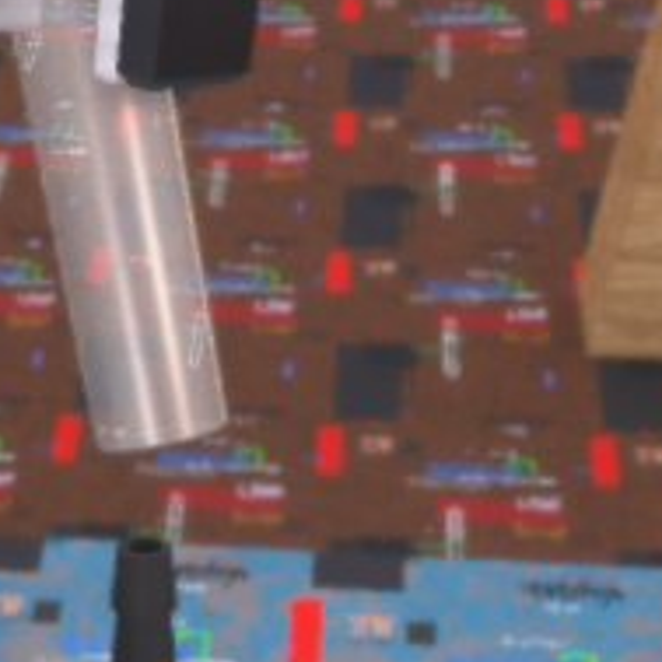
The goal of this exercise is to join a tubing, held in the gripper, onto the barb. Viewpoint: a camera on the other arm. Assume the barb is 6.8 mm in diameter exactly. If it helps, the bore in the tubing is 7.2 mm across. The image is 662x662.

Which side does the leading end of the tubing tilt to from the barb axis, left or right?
right
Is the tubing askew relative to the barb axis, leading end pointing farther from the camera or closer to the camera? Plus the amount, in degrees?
10° closer
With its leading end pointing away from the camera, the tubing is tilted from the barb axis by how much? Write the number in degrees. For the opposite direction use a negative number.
-10
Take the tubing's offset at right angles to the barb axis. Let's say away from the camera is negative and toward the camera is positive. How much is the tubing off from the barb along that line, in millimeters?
-5 mm
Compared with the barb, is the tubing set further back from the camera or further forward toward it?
Further back
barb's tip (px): [144, 546]
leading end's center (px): [162, 436]
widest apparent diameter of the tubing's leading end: 131 px
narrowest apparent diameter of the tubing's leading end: 20 px
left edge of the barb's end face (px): [116, 546]
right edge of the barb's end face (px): [171, 546]
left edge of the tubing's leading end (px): [98, 448]
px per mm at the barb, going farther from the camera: 4.1
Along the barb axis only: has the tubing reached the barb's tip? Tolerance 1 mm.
no
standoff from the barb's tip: 9 mm
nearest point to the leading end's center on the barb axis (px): [144, 453]
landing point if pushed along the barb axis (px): [161, 527]
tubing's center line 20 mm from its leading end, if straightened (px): [164, 211]
